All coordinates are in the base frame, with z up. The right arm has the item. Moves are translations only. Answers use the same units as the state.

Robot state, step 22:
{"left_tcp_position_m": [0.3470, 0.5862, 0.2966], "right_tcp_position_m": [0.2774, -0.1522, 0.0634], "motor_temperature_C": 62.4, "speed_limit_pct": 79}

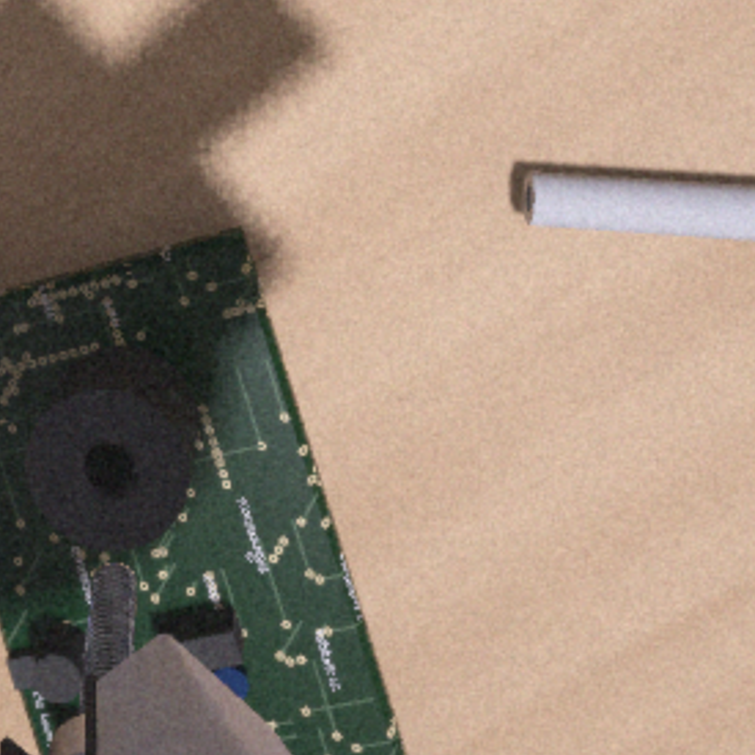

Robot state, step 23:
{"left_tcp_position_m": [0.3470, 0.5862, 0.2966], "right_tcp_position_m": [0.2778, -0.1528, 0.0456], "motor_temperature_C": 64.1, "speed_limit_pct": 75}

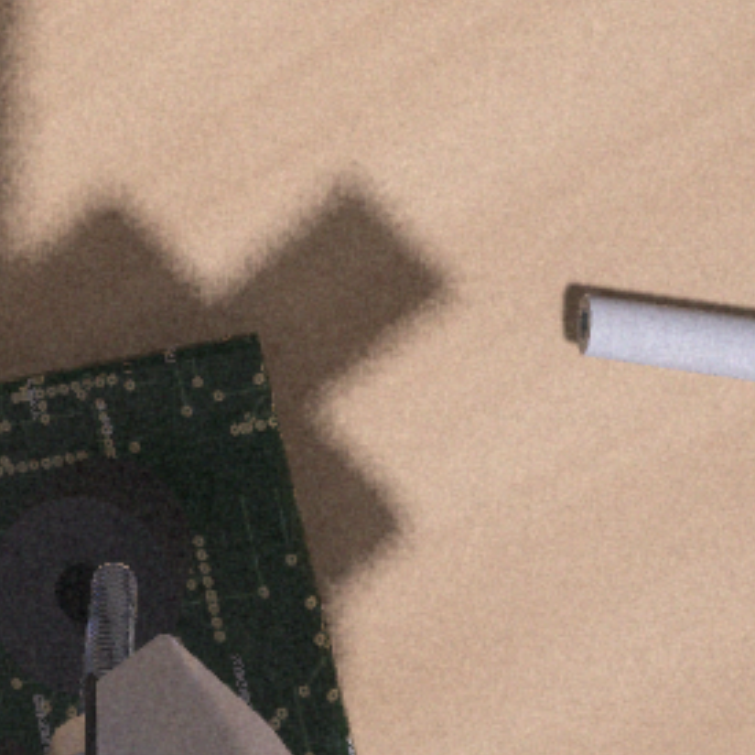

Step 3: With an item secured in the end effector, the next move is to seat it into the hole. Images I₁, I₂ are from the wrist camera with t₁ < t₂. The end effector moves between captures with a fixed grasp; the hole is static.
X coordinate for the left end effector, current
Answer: 0.3470 m

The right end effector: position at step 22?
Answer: [0.2774, -0.1522, 0.0634]

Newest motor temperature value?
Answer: 64.1 C
